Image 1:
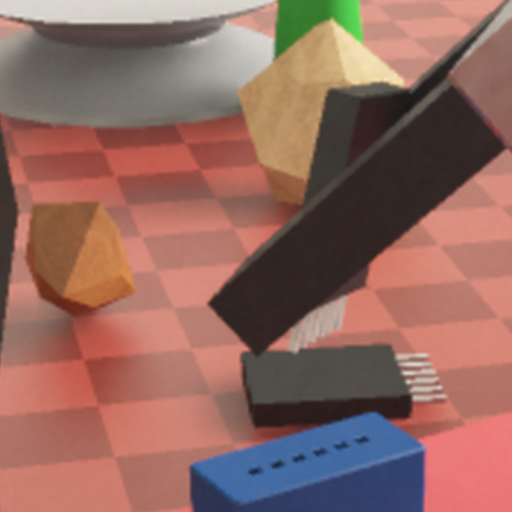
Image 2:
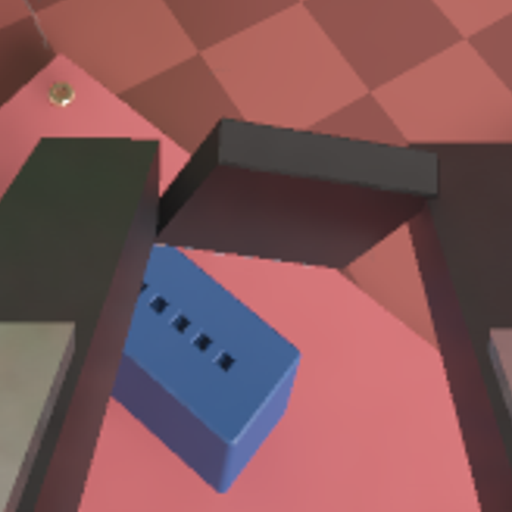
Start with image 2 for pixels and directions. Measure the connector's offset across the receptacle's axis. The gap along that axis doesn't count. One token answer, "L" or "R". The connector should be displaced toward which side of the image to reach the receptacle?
L

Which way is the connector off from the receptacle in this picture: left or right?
right

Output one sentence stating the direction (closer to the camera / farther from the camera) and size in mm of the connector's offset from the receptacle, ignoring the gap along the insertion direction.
The connector is 2 mm farther from the camera.

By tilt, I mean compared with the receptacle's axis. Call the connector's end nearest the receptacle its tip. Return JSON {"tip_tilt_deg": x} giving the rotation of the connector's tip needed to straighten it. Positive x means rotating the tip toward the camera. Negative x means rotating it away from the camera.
{"tip_tilt_deg": 8.3}

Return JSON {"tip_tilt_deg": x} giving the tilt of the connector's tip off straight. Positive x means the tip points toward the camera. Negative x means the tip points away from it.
{"tip_tilt_deg": -8.3}

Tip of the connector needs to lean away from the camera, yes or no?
No

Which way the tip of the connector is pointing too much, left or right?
It points too much to the left.

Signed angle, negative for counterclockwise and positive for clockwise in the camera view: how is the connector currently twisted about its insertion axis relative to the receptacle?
-36.8°

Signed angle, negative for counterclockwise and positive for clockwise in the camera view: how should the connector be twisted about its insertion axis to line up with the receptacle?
36.8°

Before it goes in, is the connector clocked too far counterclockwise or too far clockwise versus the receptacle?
counterclockwise
